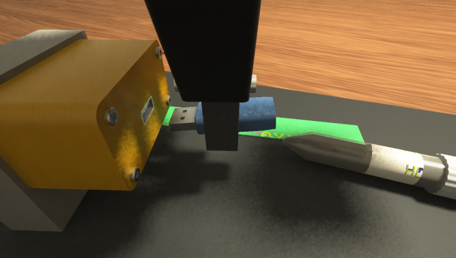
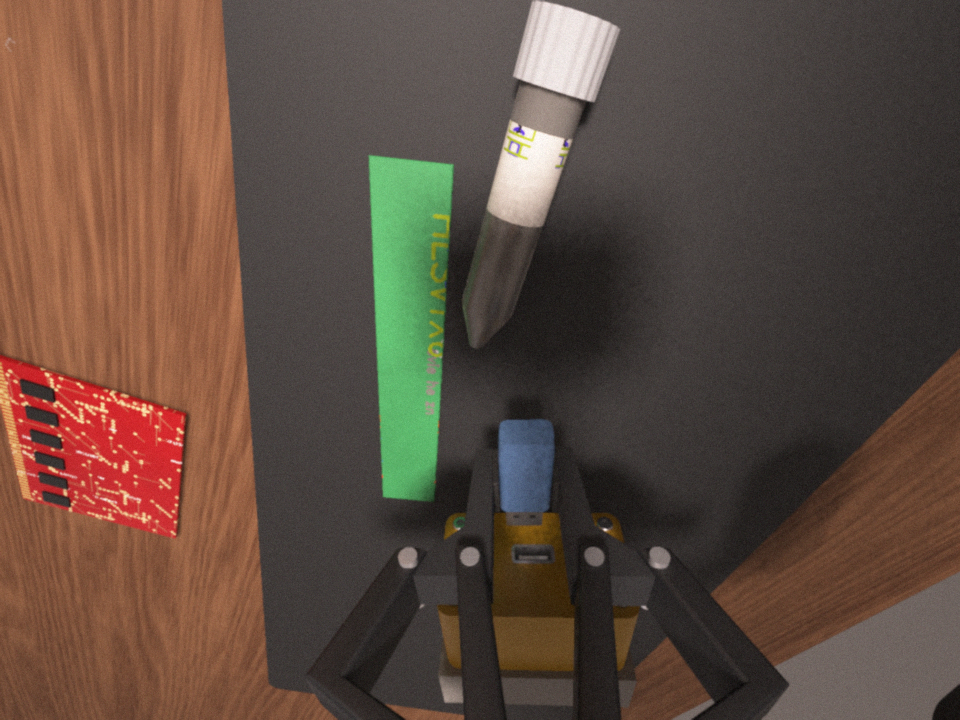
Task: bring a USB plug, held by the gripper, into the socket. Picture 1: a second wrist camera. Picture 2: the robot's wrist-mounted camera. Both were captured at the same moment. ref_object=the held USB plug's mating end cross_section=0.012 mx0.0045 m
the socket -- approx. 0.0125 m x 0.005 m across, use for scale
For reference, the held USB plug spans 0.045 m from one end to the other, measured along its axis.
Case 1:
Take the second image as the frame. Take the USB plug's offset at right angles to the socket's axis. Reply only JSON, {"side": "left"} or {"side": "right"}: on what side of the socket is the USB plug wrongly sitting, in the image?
{"side": "left"}
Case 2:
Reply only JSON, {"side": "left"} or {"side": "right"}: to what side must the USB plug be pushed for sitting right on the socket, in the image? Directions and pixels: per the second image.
{"side": "right"}
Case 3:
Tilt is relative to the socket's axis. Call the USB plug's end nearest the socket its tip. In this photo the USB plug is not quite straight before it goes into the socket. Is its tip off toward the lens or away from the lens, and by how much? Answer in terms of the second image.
Away from the lens, 6°
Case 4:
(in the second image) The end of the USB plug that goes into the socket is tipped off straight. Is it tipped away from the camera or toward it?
away
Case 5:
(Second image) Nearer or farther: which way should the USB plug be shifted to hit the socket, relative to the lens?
Nearer
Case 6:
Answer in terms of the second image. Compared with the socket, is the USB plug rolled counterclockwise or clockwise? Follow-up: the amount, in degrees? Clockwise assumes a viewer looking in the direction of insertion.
0 deg
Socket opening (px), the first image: (147, 110)
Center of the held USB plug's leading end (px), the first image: (172, 119)
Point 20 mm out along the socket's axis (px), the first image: (194, 110)
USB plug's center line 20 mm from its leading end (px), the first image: (216, 116)
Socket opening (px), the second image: (533, 553)
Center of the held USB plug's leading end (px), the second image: (523, 519)
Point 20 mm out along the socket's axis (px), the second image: (533, 516)
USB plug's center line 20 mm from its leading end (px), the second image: (524, 485)
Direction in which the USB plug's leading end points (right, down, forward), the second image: [0.05, 0.76, 0.65]
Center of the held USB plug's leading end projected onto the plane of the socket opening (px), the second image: (523, 535)
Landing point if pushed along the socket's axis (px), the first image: (153, 119)
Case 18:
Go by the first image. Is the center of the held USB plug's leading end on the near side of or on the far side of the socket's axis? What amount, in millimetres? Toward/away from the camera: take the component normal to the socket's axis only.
6.3 mm to the far side
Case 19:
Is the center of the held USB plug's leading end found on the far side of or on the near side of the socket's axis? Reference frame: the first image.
Far side
